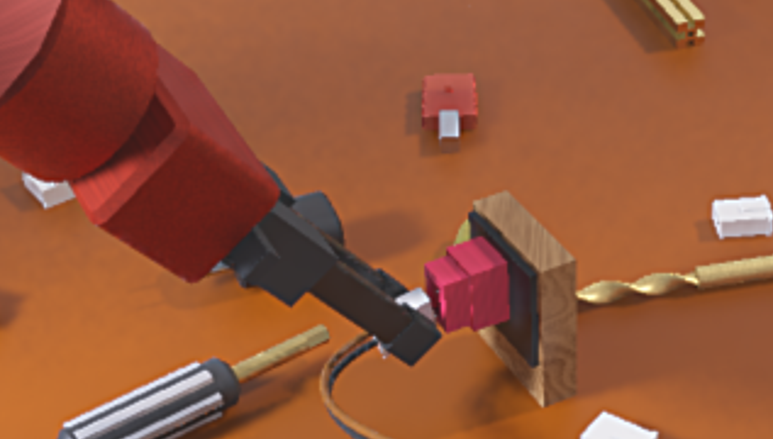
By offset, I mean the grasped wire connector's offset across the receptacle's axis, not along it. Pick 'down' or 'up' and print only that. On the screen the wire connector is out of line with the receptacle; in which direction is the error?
down
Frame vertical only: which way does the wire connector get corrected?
Toward the top
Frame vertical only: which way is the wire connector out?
Toward the bottom
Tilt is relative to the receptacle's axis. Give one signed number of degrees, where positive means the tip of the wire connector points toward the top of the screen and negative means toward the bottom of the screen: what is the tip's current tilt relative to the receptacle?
8
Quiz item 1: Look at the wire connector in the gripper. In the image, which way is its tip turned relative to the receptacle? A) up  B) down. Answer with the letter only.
A
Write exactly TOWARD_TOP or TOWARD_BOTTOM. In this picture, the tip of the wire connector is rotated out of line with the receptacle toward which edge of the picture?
TOWARD_TOP
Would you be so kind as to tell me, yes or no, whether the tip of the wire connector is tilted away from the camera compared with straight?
No
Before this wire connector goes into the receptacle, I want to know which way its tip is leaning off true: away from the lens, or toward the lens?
Toward the lens
